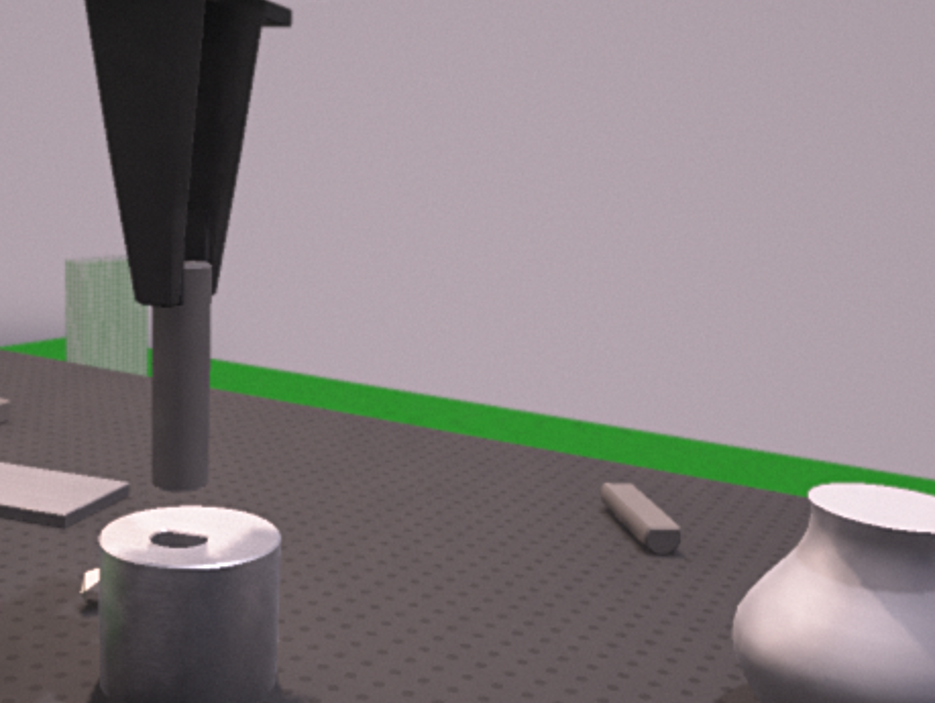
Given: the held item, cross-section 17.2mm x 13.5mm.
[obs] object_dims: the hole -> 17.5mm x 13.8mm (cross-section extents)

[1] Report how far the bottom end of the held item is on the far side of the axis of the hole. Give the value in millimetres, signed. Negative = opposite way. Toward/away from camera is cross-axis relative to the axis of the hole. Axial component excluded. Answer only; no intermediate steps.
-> 0.1
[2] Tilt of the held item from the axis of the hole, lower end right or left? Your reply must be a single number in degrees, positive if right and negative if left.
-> 0
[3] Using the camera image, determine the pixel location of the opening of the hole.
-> [179, 537]
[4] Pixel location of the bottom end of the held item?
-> [180, 484]
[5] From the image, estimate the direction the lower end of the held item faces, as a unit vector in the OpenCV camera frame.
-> [-0.05, 0.97, 0.24]
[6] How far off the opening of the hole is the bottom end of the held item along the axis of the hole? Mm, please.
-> 16.9 mm
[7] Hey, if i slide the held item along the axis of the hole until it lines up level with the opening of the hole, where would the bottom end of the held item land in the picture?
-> [179, 537]
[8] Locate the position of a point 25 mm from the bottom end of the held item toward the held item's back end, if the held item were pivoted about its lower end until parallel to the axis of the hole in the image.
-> [181, 404]
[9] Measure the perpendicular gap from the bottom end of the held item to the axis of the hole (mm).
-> 0.1
